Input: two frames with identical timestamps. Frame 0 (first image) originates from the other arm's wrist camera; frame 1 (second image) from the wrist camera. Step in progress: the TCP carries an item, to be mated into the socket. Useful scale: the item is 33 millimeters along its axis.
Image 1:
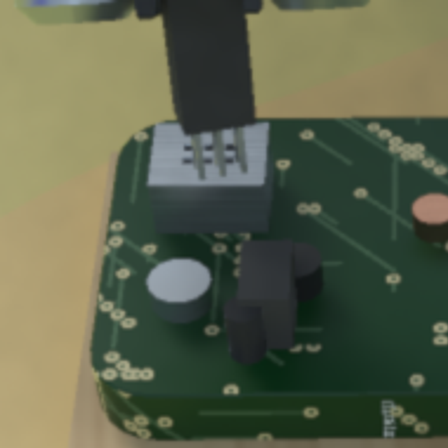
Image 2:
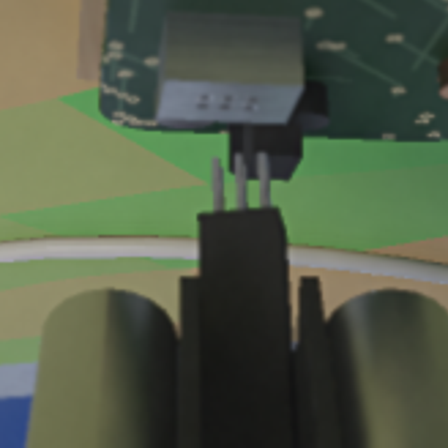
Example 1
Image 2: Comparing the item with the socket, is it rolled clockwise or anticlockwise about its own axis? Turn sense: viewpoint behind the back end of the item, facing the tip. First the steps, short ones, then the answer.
Across its tip, its midline runs from (214, 163) to (267, 159)
Matched to the socket, that would run from (214, 160) to (267, 162)
So it's rolled about 17° anticlockwise
=> Anticlockwise
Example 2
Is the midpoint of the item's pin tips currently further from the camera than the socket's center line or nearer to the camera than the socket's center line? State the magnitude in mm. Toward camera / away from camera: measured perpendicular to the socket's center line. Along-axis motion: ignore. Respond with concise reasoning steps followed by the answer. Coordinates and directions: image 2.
Image 2: tip at (240, 161), socket at (227, 103)
Image 1: tip at (220, 169), socket at (209, 153)
Let g be the gap along the axis, d the offset away from image 2's camera, and s the offset to the right in image 2
s ≈ 1.3 mm
In image 2 it looks 6.2 mm out along the axis: 0.94 g + 0.33 d = 6.2
In image 1 it looks -2.0 mm out along the axis: 0.78 g - 0.62 d - 0.01 s = -2.0
Solving: g = 3.8 mm, d = 8.0 mm
=> 8.0 mm further
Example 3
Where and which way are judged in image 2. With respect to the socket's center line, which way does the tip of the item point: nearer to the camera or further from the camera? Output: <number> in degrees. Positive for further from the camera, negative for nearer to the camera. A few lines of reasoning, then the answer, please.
If it were straight, the item would be seen about 73° from end-on
It's seen about 64° from end-on
Its back end leans 73 - 64 = 9° nearer to the camera, so its tip points further from the camera
=> 9
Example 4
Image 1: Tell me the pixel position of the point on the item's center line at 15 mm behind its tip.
(207, 51)
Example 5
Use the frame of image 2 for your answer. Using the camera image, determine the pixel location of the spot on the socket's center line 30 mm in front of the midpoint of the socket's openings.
(230, 421)
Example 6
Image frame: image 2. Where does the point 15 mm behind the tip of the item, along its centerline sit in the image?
(245, 301)
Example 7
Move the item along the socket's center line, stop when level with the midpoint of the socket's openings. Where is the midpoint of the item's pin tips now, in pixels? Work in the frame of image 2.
(240, 127)
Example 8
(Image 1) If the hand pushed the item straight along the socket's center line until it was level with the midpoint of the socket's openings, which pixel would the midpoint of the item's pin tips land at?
(224, 195)
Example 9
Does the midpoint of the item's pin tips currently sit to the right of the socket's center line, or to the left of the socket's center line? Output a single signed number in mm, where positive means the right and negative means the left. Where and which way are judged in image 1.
1.2
